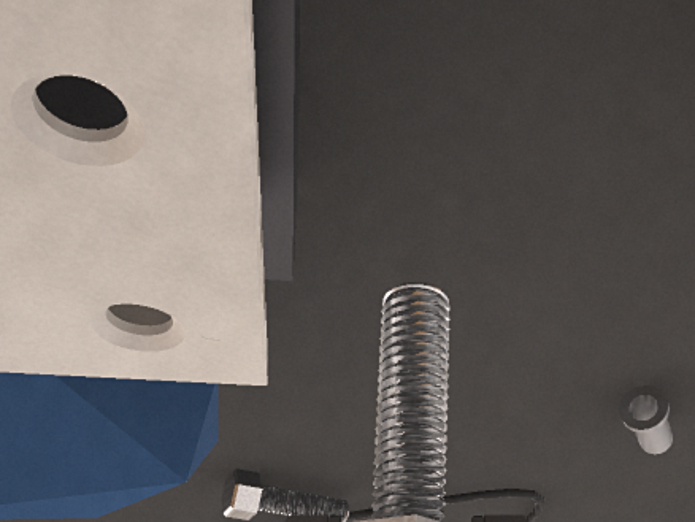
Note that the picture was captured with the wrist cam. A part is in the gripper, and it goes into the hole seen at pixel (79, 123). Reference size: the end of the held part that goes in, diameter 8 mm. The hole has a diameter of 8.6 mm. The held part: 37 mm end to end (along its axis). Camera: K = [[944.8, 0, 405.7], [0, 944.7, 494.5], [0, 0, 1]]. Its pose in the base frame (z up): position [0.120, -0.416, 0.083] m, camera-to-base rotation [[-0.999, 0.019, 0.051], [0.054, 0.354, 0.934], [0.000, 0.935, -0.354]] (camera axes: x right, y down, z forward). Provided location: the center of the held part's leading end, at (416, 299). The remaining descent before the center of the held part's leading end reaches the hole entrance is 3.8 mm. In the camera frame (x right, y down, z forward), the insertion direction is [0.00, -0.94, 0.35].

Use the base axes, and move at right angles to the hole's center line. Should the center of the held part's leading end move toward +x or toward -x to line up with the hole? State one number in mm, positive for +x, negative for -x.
30.6

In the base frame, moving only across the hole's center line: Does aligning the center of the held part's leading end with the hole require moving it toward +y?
no

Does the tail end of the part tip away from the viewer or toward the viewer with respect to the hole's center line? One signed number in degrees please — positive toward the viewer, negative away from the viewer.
0

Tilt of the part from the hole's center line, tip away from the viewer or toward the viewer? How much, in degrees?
0°

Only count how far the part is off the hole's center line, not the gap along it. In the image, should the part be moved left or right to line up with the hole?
Left

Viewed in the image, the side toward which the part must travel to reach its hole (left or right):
Left

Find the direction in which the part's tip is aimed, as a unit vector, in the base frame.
[-0.04, 0.00, -1.00]

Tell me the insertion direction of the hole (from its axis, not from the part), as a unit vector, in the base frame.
[0.00, 0.00, -1.00]

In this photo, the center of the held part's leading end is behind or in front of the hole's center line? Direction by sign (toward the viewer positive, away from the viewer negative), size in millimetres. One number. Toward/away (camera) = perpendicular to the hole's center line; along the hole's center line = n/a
-18.4

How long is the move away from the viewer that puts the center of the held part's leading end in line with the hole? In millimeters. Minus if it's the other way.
-18.4

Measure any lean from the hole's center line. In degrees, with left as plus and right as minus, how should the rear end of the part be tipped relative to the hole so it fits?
-2°

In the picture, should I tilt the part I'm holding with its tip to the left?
Yes
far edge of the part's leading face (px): (410, 316)
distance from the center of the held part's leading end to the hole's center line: 40.2 mm
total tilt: 2°
